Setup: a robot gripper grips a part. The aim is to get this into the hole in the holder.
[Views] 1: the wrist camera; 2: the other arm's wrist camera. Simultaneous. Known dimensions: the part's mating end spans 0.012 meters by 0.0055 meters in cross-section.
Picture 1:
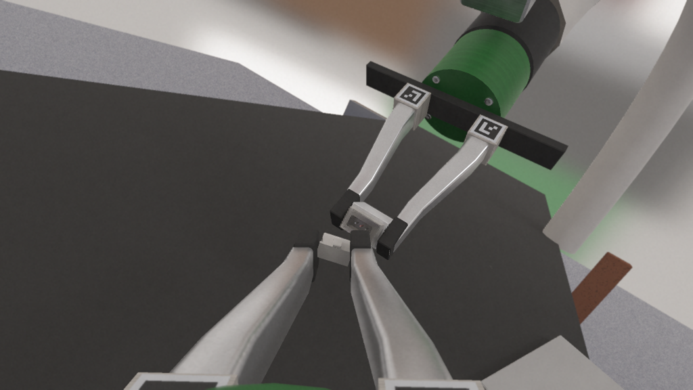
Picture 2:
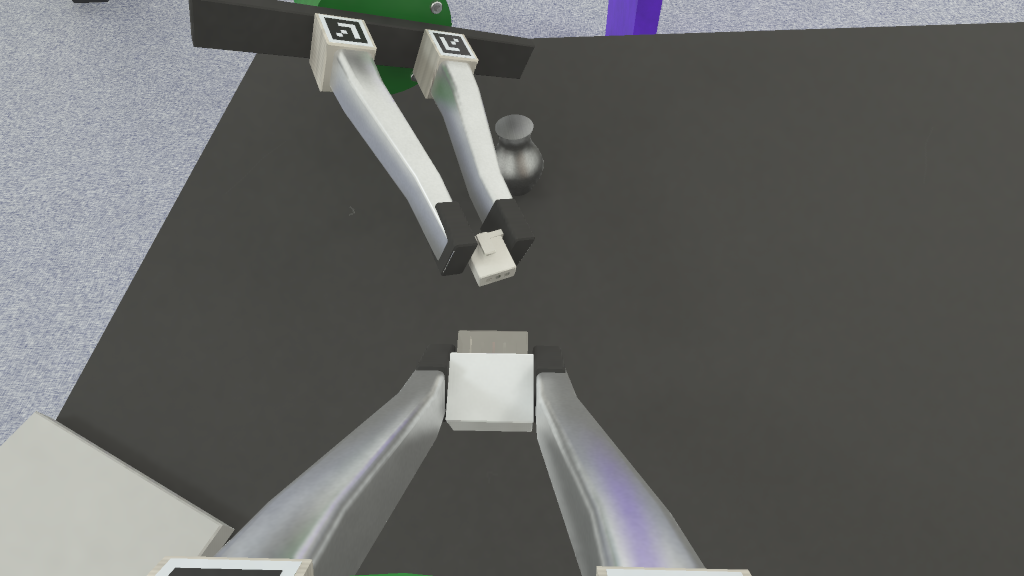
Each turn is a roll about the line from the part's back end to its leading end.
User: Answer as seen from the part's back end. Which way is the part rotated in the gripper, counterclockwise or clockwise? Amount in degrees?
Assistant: Clockwise, 18 deg
